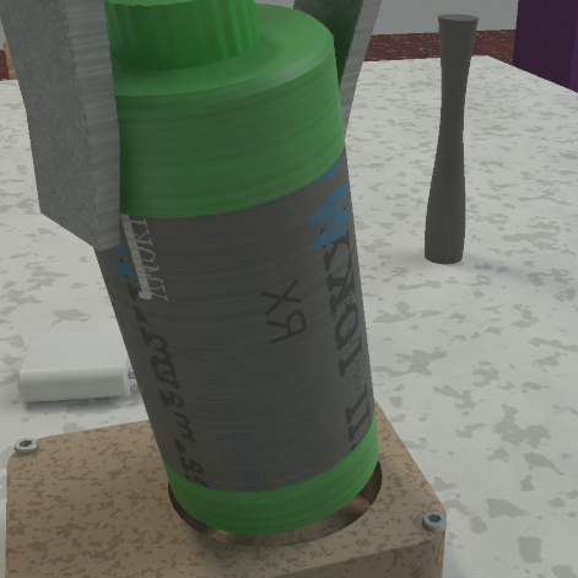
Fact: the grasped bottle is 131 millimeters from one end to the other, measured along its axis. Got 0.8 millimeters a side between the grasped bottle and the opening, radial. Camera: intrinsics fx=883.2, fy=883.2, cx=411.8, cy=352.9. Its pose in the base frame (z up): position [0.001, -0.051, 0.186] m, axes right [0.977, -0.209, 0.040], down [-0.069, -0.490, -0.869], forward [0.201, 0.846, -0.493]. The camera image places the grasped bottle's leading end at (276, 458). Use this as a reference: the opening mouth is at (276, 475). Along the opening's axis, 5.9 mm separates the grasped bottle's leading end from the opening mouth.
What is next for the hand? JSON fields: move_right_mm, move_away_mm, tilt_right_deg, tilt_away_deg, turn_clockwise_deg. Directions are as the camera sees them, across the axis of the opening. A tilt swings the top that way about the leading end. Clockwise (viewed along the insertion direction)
{"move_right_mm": 0.0, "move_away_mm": -0.1, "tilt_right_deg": 7, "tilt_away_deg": 7, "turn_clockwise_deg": 0}
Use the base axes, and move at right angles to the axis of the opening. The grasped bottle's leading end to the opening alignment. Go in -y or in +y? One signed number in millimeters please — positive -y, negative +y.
0
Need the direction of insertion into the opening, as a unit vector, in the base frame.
[0.00, 0.00, -1.00]
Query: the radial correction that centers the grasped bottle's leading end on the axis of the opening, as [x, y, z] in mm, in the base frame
[0.0, -0.1, 0.0]
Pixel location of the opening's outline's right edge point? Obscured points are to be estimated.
(381, 468)
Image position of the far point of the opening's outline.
(274, 416)
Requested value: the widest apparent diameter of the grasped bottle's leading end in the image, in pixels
197 px
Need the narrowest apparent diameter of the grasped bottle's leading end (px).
133 px
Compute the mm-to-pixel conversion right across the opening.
3.5
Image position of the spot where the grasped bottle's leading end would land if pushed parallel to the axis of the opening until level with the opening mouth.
(276, 475)
